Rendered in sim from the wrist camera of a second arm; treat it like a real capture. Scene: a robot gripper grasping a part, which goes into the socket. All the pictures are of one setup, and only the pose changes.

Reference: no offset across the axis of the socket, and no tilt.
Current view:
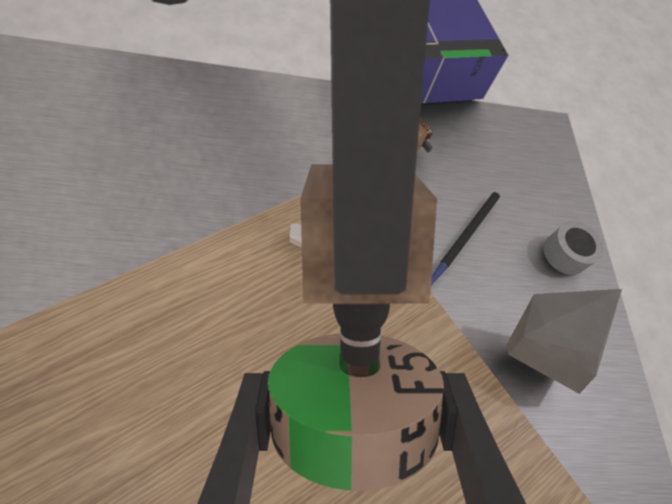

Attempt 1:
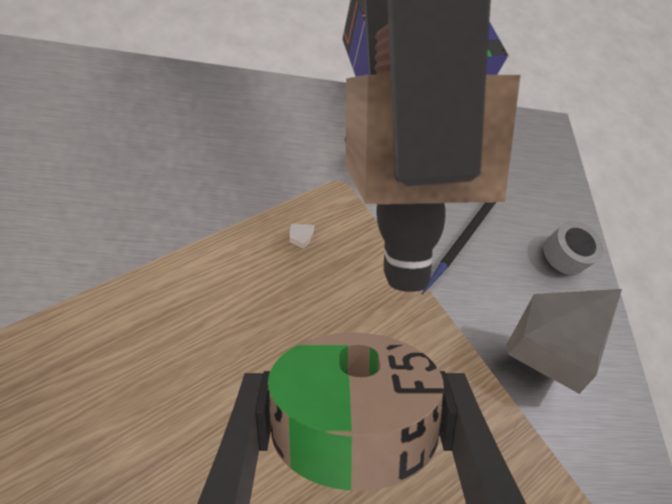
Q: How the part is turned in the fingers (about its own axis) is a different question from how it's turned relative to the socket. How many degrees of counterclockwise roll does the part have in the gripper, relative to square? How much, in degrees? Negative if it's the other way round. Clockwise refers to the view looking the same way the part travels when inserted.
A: 4

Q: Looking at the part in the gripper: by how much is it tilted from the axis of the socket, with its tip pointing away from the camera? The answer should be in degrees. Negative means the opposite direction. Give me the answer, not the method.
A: 0

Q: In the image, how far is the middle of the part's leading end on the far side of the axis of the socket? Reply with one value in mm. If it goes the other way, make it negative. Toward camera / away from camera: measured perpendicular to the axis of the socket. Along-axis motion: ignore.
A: -2

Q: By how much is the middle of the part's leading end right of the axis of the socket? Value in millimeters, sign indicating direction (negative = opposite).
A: 12
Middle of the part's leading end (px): (405, 280)

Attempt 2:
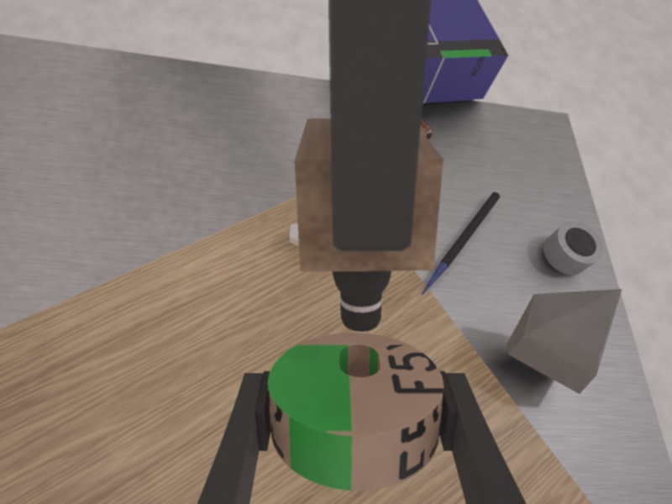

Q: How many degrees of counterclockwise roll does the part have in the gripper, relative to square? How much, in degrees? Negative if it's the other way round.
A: 0

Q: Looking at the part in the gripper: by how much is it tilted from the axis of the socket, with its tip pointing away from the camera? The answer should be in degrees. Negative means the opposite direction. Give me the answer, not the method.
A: 6

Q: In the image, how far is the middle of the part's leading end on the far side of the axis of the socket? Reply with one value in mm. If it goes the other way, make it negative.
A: 0

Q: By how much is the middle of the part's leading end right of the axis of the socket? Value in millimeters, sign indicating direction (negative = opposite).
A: 0
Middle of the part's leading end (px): (360, 316)

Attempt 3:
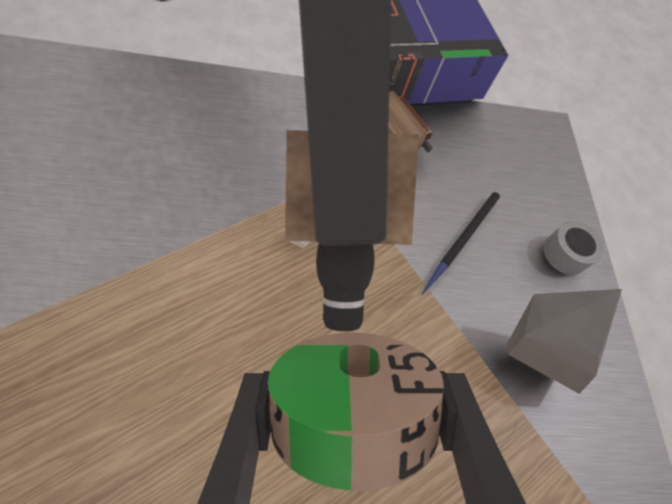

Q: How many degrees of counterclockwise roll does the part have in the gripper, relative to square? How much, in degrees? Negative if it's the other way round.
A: 0

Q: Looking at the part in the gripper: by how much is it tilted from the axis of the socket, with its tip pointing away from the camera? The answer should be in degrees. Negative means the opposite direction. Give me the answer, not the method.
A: -9

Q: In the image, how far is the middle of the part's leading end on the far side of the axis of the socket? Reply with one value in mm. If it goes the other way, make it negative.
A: -1

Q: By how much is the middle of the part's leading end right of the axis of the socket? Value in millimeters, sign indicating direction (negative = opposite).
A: -5
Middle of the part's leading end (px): (342, 322)

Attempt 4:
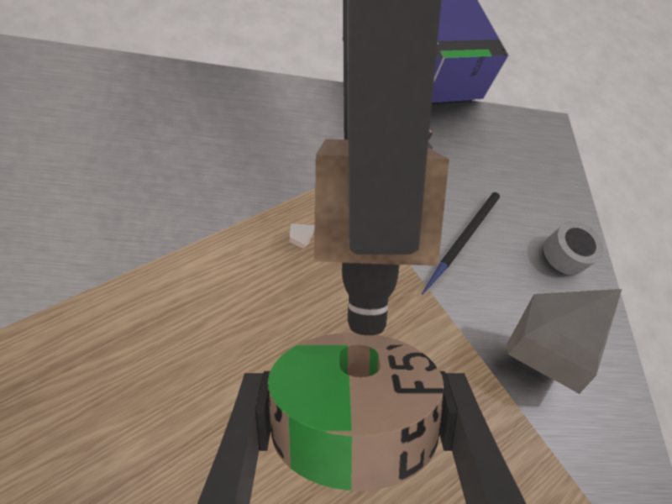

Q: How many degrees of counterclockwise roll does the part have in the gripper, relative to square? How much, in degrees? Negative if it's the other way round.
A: -1

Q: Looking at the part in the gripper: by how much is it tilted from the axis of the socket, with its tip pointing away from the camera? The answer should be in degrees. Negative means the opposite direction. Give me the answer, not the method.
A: -2

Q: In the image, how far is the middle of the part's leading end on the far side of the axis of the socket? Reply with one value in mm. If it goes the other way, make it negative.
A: 4

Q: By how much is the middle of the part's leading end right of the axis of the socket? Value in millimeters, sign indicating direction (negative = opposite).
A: 2
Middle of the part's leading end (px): (366, 323)

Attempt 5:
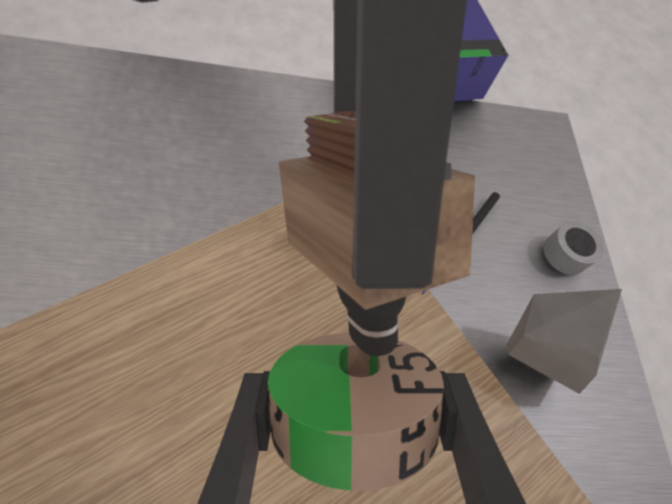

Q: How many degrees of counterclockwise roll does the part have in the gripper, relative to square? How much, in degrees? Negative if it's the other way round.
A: 22

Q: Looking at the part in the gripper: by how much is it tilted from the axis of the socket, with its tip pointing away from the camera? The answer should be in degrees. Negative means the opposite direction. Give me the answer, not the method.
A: 4

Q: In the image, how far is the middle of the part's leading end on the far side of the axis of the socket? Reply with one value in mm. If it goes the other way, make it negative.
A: 0

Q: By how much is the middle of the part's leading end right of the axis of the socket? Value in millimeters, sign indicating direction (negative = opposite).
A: 4
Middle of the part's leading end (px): (373, 341)

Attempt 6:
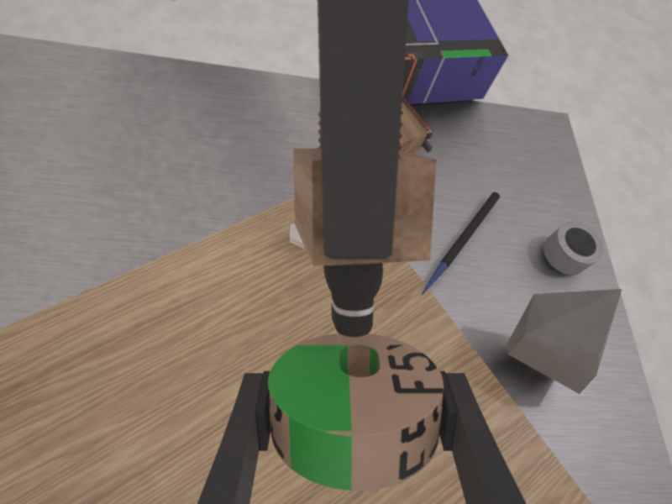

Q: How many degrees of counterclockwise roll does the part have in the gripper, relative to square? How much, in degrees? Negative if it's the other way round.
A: 11

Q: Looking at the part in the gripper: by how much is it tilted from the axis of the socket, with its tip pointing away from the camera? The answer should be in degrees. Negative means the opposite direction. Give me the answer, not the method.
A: -4

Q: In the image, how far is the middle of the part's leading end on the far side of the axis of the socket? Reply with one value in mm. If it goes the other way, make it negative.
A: 6

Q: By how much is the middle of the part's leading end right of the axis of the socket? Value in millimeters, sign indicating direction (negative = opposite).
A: -2
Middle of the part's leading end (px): (351, 326)

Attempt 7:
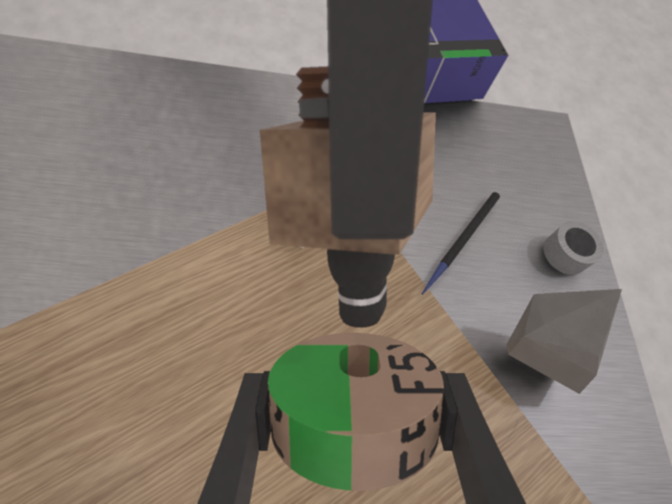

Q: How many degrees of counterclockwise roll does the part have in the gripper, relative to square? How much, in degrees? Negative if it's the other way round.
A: -19

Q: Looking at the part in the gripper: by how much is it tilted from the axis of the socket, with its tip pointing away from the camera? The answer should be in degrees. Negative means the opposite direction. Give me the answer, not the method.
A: 0

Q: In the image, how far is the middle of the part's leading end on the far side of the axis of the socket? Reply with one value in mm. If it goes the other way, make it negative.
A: -5

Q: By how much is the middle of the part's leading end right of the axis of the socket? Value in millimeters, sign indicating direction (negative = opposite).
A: 1
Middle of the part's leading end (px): (363, 314)
